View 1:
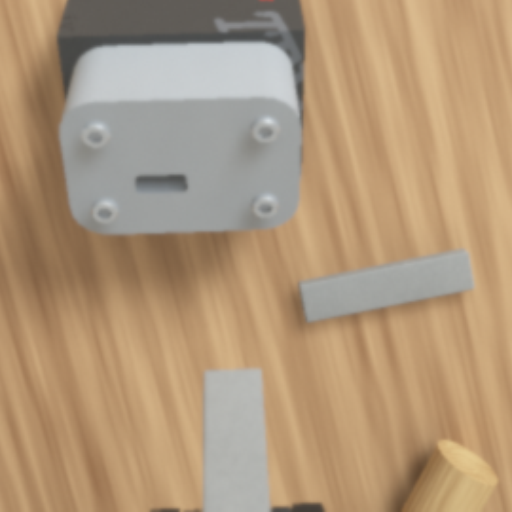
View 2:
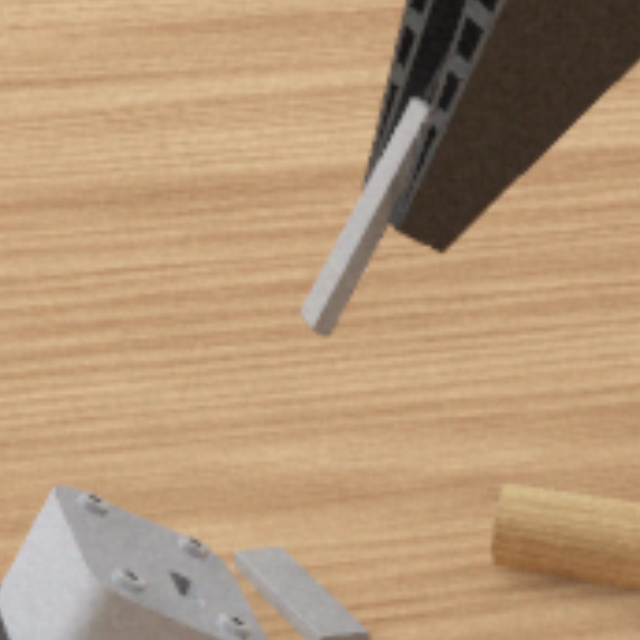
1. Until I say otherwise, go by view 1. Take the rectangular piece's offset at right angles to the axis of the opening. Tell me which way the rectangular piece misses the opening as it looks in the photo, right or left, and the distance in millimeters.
Right, 10.4 millimeters
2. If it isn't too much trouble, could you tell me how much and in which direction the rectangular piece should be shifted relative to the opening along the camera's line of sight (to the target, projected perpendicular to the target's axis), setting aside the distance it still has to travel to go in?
1.8 mm toward the camera
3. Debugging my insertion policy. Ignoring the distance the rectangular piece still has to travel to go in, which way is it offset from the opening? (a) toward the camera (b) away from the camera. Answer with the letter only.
b
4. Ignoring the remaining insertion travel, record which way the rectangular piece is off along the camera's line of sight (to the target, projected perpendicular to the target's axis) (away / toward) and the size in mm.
Away, 1.8 mm
